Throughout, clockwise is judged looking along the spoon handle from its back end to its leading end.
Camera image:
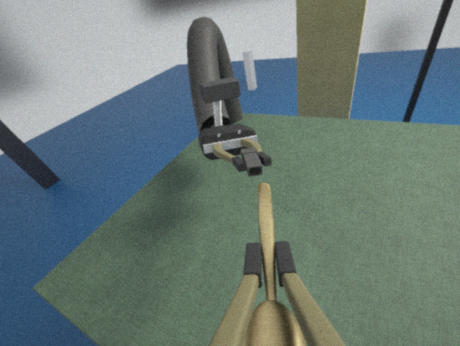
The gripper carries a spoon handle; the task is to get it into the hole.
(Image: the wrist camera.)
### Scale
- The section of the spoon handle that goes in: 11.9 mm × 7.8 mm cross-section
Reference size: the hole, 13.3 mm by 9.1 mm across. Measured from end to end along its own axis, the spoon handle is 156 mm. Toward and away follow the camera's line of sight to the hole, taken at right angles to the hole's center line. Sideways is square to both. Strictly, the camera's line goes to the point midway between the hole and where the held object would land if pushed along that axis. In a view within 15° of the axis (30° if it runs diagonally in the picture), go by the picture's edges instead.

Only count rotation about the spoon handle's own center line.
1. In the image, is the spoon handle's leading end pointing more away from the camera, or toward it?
away
